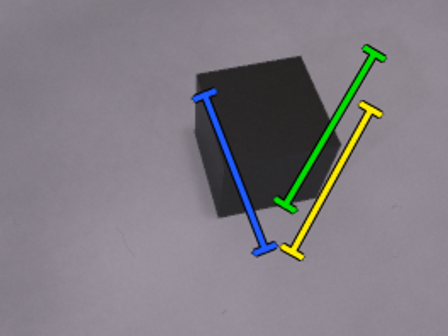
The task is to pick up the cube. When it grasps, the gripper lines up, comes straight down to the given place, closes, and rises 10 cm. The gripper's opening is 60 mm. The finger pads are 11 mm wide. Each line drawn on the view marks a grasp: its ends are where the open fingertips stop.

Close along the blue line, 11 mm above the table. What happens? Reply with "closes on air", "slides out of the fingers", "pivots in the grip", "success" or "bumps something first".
success
